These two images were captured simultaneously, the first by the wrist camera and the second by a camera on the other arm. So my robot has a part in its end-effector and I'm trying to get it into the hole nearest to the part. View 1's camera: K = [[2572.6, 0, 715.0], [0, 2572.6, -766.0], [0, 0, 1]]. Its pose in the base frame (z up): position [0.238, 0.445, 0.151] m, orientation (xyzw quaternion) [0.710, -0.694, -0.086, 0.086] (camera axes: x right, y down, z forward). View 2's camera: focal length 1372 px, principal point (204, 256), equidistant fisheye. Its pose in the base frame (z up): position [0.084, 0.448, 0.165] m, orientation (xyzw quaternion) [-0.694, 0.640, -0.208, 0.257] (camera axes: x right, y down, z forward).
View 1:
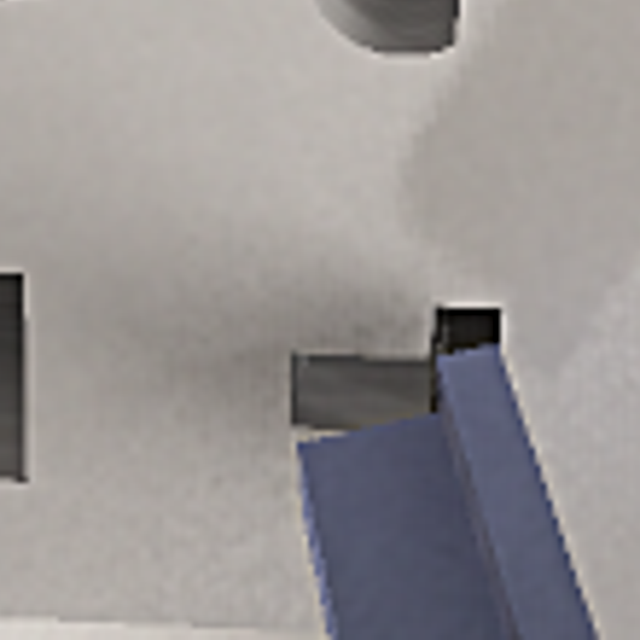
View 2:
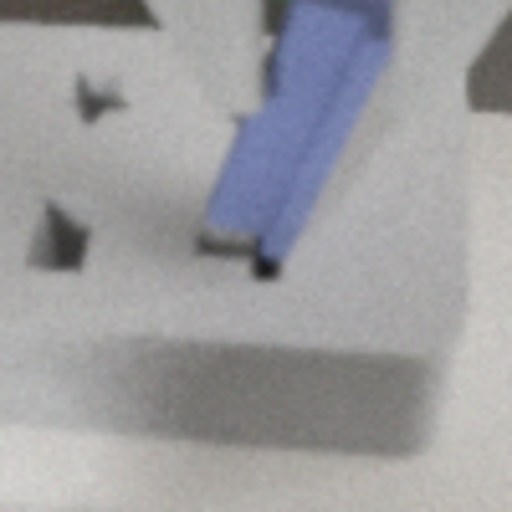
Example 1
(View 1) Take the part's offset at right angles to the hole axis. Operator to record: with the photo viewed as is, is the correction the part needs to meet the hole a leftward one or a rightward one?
Leftward

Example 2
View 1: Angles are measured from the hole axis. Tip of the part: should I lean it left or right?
Right.

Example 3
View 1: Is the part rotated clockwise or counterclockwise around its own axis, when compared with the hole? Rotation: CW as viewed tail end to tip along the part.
Counterclockwise

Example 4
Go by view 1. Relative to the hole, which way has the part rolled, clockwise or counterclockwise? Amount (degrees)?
4 degrees counterclockwise
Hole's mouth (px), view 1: (394, 395)
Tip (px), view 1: (402, 454)
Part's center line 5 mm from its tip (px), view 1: (425, 543)
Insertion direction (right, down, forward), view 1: [0.00, -0.24, 0.97]
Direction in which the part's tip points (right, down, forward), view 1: [-0.29, -0.22, 0.93]
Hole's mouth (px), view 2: (240, 244)
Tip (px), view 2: (247, 220)
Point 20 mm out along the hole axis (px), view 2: (235, 99)
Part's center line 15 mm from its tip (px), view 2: (294, 115)
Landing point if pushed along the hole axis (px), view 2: (247, 243)
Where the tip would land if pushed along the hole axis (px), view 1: (412, 392)
